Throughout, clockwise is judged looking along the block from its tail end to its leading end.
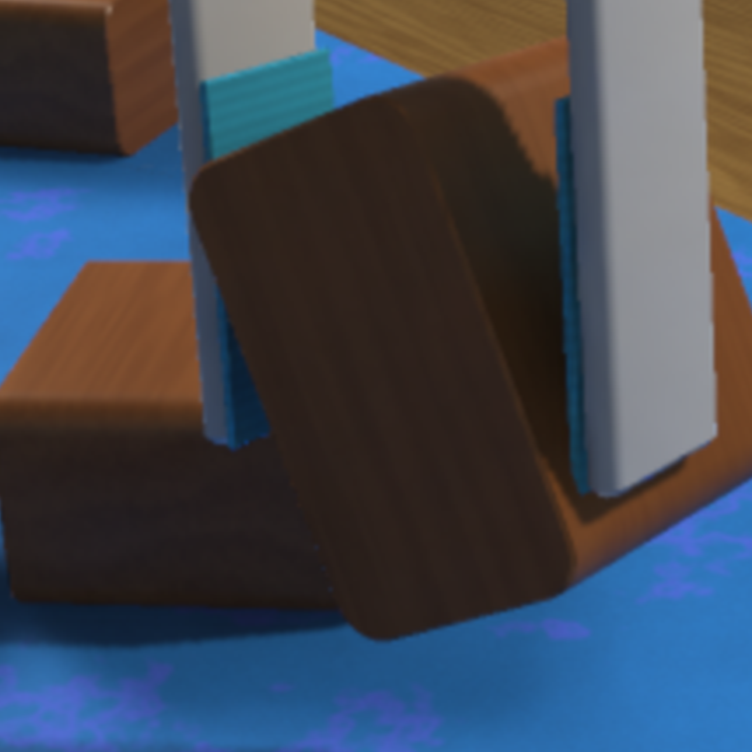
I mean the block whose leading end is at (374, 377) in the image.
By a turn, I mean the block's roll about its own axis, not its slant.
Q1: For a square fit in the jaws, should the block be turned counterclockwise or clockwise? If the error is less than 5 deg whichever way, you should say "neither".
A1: counterclockwise

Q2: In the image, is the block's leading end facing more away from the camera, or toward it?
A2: toward
